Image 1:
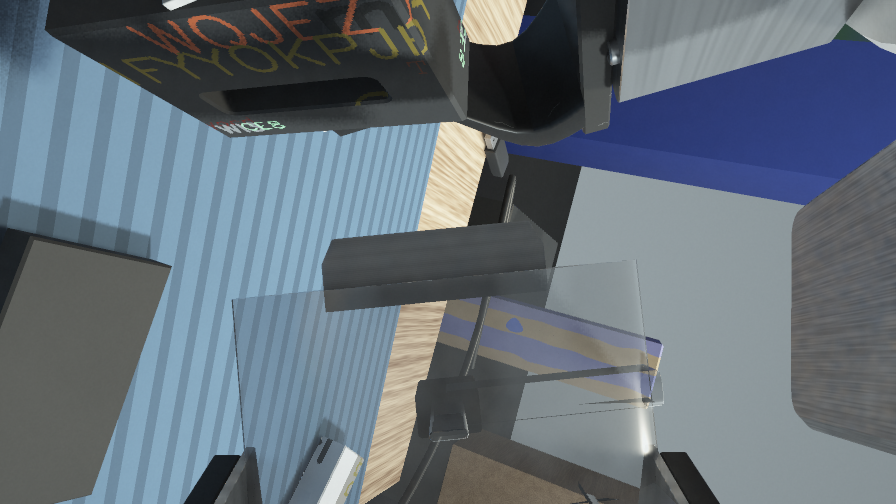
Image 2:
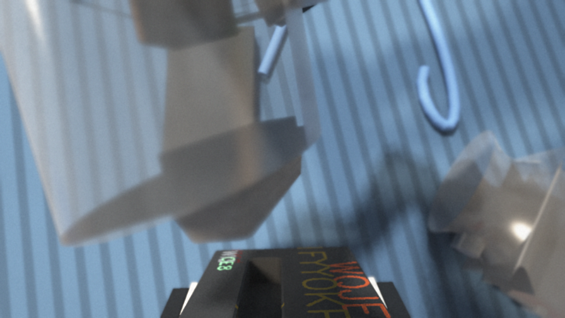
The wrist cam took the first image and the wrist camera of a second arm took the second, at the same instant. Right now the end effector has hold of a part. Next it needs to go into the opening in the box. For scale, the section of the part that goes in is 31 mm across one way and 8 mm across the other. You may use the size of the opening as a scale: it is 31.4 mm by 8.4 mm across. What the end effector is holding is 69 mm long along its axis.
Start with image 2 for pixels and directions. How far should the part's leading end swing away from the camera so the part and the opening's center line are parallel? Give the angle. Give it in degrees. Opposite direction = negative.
-5
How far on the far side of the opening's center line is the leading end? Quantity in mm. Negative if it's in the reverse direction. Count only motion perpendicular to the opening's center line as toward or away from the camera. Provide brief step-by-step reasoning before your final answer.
Image 2: leading end at (259,198), opening at (262,283)
Image 1: leading end at (430,231), opening at (294,97)
Let g be the gap along the axis, d the offset away from image 2's camera, and s the offset to the right in image 2
s ≈ 0.0 mm
In image 2 it looks 11.2 mm out along the axis: 0.91 g + 0.41 d = 11.2
In image 1 it looks 20.2 mm across the axis (right is positive): -0.8 d - 0.59 s = 20.2
Solving: g = 23.7 mm, d = -25.2 mm
Final answer: -25.2
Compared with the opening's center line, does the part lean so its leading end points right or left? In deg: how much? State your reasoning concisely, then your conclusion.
Leading end at (259,198)
20 mm back along its center line: (230,53)
If it were straight, that would be at (254,53)
The difference has a component of 23.9 px left
At about 7.53 px/mm, that's 23.9 / 7.53 = 3.2 mm
Its tail end leans asin(3.2 / 20) = 9° that way, so its leading end points right
Final answer: 9° right
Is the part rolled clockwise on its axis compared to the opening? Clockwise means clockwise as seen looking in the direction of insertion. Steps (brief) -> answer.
Across its leading end, its midline runs from (236,201) to (283,196)
Matched to the opening, that would run from (234,203) to (284,194)
So it's rolled about 16° clockwise
Final answer: Yes
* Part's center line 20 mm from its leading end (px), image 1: (444,371)
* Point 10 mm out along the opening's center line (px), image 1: (289,155)
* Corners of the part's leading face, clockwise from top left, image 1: (329,239), (530,220), (522,224), (339,242)
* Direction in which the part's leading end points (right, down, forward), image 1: [-0.10, -0.99, 0.04]
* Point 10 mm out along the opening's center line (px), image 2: (260,238)
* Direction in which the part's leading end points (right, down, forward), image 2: [0.18, 0.97, 0.17]
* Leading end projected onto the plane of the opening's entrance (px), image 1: (437,79)
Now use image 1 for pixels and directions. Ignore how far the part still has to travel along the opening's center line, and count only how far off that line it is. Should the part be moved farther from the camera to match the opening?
Yes
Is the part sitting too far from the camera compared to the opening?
No
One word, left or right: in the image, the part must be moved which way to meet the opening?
left
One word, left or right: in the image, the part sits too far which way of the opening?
right
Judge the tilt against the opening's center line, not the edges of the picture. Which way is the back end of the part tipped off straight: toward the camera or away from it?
The back end is tipped away from the camera.
